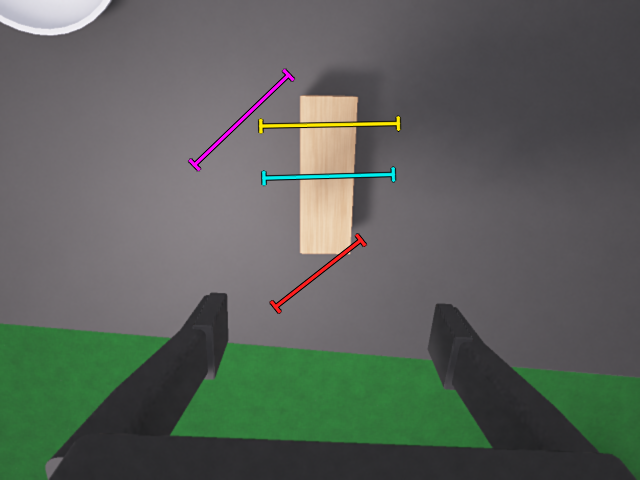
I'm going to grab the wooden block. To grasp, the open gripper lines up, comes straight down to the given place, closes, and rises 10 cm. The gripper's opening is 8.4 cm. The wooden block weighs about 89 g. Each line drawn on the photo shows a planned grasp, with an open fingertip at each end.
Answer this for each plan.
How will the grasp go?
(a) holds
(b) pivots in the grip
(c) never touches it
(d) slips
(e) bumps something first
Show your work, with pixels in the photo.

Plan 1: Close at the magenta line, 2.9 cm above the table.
Open fingertips: (194, 164) and (288, 75)
Way in: clear.
Between the pads: nothing. They close 0.4 cm to the side of it.
Answer: c
